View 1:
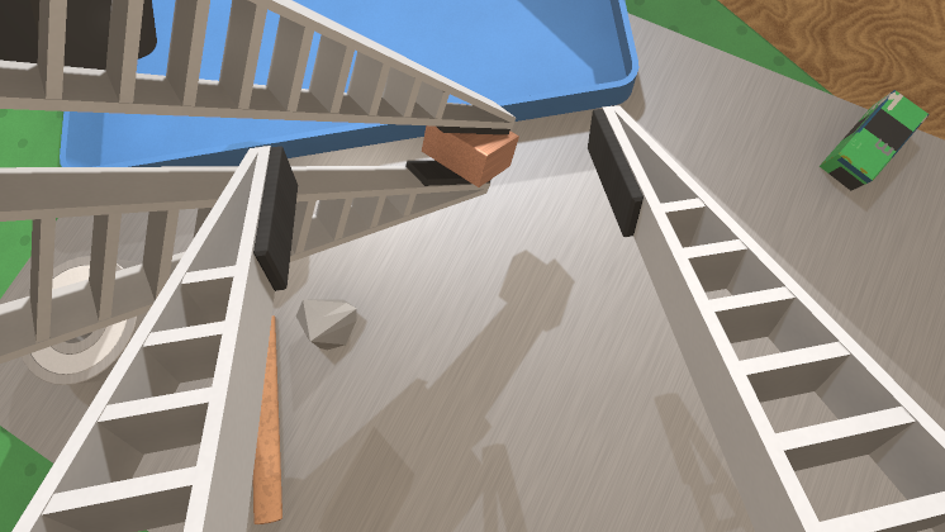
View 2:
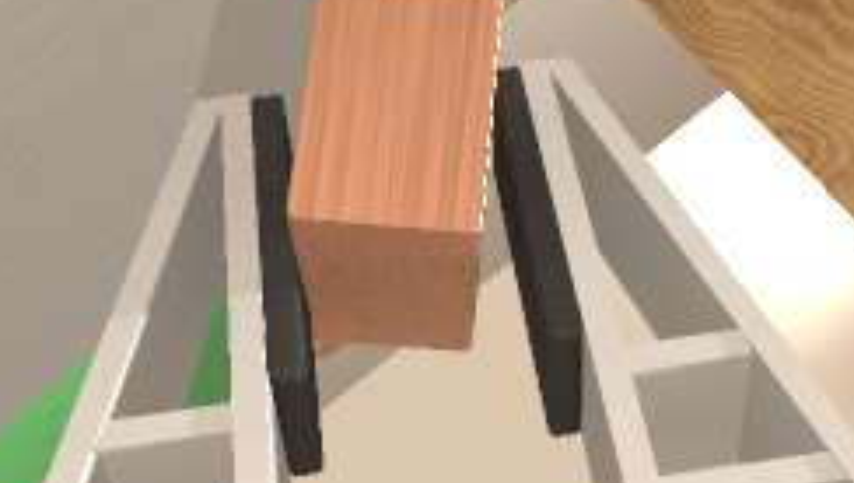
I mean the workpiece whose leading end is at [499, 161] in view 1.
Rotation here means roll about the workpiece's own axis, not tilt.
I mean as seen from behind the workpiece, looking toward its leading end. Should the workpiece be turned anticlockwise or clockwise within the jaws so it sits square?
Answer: anticlockwise
